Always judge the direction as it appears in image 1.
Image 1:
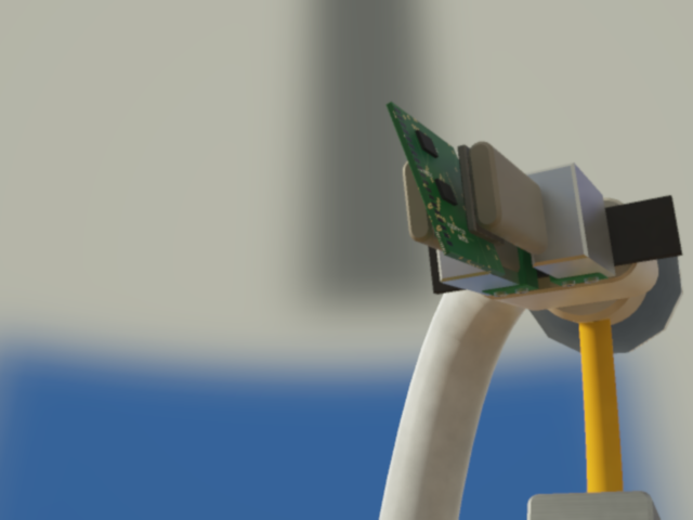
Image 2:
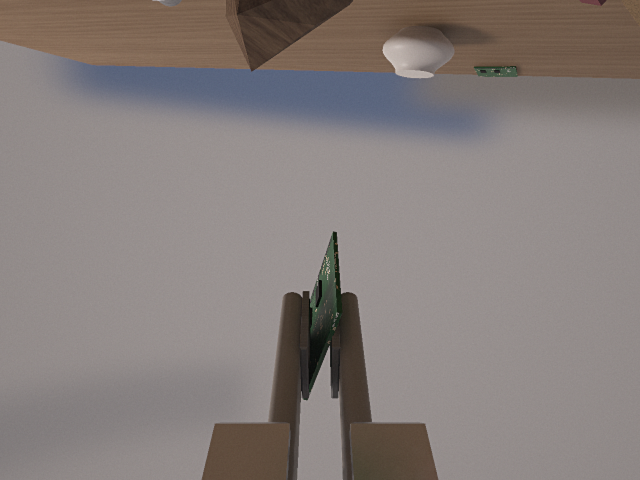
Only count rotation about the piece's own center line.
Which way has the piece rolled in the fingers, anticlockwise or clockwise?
anticlockwise
